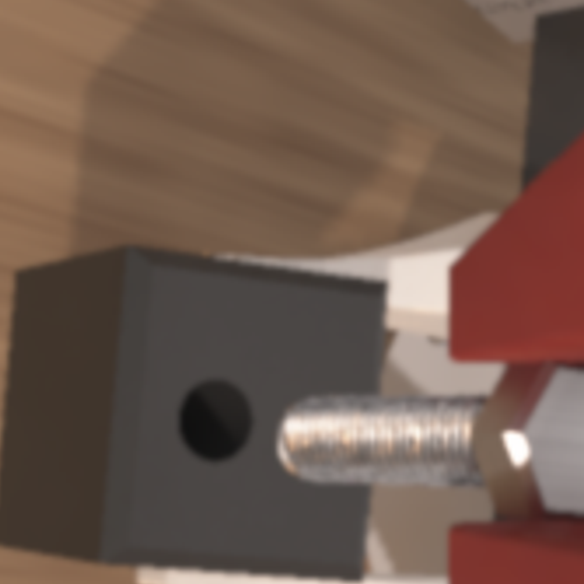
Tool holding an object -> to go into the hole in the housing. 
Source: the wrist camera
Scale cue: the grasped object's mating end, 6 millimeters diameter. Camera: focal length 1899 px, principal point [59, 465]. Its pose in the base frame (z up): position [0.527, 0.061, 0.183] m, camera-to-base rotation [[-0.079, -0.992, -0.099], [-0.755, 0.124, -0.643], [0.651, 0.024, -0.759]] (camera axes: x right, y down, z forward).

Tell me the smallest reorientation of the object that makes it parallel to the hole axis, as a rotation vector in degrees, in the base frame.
[-6, 1, 0]
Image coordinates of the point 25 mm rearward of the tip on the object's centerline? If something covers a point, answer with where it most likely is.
[548, 442]
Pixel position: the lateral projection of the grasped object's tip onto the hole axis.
[379, 419]
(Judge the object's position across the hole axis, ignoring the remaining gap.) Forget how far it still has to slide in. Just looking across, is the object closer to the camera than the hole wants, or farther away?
closer
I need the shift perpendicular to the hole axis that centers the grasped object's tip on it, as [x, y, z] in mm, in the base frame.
[0.8, -5.5, 1.9]
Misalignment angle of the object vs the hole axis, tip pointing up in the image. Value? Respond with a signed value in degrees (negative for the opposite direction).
0.2
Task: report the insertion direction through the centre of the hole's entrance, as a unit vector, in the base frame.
[-0.05, -0.33, -0.94]
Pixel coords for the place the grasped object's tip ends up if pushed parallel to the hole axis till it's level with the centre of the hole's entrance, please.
[155, 437]
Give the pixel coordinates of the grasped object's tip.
[310, 438]
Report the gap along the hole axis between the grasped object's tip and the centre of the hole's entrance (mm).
27.2 mm
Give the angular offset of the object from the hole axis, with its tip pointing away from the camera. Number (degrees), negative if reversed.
-5.7
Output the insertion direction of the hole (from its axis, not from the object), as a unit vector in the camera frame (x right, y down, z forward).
[-0.36, -0.02, 0.93]
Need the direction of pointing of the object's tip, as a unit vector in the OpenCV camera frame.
[-0.45, -0.02, 0.89]
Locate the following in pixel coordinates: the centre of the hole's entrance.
[215, 420]
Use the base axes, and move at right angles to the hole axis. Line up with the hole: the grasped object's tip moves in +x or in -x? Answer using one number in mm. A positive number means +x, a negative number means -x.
0.8
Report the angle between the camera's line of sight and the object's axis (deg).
34.5°
